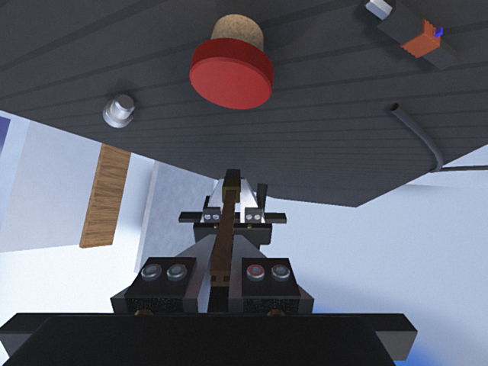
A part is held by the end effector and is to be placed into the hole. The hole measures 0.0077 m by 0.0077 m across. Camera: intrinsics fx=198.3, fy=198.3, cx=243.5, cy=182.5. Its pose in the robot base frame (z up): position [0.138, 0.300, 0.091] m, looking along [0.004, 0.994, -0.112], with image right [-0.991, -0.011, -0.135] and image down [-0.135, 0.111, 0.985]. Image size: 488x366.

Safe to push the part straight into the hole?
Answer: Yes. It's lined up and straight, so guide it straight in.

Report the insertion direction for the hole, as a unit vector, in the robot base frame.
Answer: [0.06, 0.91, -0.42]

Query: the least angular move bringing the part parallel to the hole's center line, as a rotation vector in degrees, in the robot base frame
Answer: [0, 0, 0]

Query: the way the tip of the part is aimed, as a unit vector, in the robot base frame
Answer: [0.06, 0.91, -0.42]
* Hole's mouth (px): x=231, y=195
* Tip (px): x=230, y=195
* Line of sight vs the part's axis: 23°
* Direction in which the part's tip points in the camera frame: [-0.01, -0.32, 0.95]
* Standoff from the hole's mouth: 0.1 cm
